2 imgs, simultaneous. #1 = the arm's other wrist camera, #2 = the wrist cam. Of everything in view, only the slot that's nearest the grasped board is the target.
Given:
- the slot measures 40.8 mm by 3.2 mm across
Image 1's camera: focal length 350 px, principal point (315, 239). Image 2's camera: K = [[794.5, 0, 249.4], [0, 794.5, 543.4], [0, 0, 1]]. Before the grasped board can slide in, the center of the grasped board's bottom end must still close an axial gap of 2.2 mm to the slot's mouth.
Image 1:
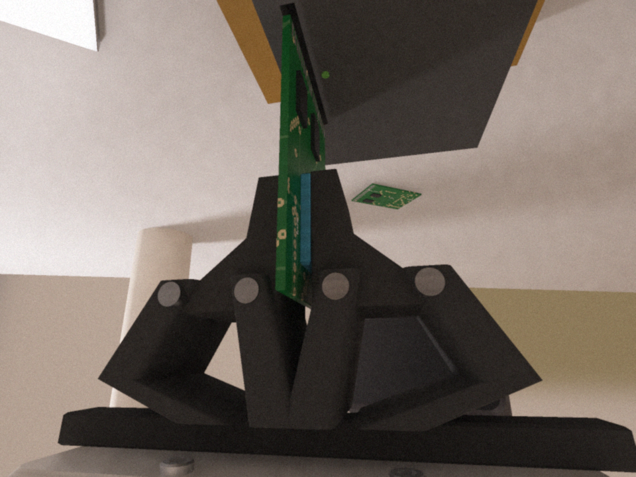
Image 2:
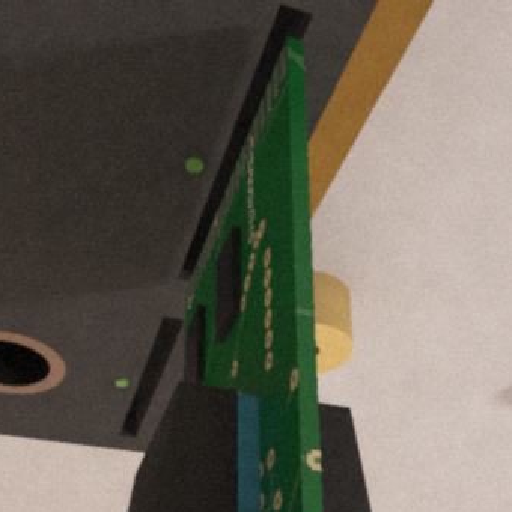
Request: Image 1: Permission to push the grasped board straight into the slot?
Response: Yes. It's lined up and straight, so push it straight in.
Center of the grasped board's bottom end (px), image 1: (307, 83)
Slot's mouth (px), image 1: (308, 77)
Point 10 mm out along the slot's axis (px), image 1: (308, 108)
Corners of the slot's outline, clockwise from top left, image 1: (279, 5), (294, 2), (328, 124), (318, 125)
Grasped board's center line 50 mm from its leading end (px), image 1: (308, 272)
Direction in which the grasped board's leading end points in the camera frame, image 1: [-0.01, -0.95, 0.32]
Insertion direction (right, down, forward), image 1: [-0.01, -0.95, 0.32]
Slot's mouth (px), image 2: (232, 172)
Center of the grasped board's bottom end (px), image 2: (233, 189)
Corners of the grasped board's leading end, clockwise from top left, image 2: (286, 35), (303, 40), (197, 292), (185, 289)
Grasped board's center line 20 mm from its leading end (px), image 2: (233, 341)
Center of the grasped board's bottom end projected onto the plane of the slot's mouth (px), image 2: (233, 174)
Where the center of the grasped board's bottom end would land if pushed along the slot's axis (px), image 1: (307, 76)

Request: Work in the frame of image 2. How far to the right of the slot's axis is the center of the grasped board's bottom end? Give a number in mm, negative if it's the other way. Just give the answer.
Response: 0
